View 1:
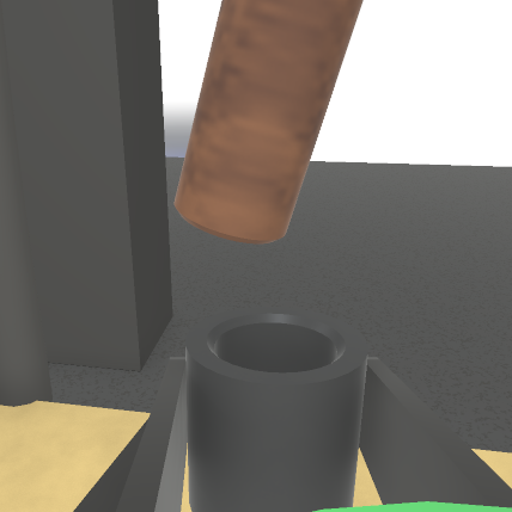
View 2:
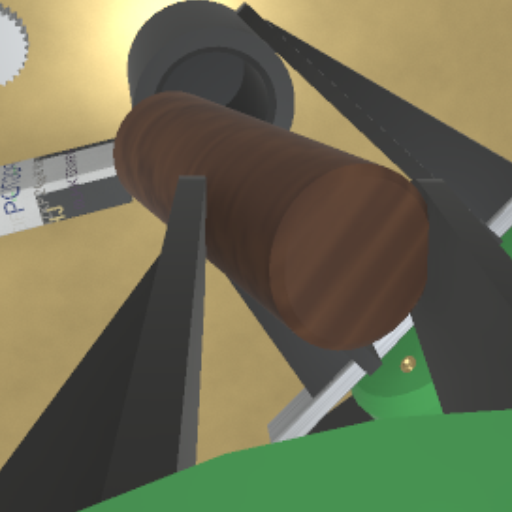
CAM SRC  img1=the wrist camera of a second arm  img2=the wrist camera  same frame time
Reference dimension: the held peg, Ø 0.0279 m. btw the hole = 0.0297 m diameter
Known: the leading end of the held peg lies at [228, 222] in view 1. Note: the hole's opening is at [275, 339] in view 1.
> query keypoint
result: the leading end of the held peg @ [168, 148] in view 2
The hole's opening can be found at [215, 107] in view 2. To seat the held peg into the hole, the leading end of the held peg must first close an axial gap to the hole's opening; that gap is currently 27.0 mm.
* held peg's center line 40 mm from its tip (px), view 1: [277, 49]
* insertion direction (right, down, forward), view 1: [0.00, 0.94, 0.33]
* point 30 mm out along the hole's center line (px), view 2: [232, 143]
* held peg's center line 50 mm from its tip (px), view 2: [255, 199]
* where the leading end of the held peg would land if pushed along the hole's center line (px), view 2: [160, 115]
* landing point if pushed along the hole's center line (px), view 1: [228, 324]

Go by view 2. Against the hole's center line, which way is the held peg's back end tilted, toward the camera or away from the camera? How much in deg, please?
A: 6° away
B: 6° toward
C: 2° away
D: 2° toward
D

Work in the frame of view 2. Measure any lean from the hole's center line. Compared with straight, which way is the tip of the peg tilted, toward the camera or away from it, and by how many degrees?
Away from the camera, 2°

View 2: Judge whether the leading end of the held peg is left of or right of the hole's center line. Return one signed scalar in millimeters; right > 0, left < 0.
-14.4

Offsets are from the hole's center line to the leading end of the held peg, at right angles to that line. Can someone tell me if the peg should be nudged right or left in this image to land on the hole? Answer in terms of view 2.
It should be nudged right.

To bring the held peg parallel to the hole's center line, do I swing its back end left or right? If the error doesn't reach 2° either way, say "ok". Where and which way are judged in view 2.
left

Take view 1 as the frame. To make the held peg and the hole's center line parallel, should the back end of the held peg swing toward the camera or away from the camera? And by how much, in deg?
away, 5°
